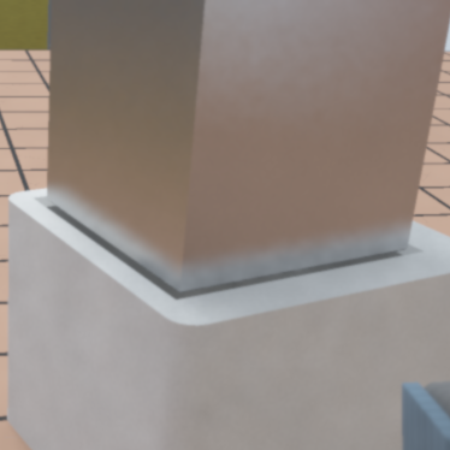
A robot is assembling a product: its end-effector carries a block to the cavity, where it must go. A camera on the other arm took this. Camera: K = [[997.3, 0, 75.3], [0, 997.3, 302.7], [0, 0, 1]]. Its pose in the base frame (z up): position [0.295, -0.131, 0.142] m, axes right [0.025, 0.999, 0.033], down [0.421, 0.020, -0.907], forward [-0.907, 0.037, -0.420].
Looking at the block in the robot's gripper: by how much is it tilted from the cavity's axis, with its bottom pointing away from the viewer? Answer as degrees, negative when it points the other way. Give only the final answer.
0
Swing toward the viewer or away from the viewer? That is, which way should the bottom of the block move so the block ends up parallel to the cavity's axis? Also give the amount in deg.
0°
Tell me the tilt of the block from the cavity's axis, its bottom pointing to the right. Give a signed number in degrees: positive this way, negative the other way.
0
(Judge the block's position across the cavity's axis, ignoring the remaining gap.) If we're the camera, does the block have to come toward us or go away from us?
away from us
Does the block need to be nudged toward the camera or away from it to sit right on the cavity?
Away from it
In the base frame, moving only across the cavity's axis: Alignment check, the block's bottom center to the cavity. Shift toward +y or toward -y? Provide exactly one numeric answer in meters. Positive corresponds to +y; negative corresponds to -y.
0.0006
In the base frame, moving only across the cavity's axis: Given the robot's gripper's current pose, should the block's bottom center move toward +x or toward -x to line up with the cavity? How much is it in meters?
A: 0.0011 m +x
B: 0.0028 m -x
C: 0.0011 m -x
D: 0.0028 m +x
B
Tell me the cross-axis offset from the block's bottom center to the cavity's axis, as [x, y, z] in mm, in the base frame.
[-2.8, 0.6, 0.0]
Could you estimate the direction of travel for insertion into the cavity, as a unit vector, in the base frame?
[0.00, 0.00, -1.00]
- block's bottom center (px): (218, 224)
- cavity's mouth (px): (218, 223)
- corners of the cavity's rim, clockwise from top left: (43, 199), (246, 172), (410, 249), (179, 294)
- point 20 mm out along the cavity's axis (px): (226, 138)
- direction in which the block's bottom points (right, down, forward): [-0.03, 0.91, 0.42]
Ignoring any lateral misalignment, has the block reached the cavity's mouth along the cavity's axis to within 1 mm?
yes
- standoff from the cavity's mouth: 0.0008 m
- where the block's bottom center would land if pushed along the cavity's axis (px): (217, 227)
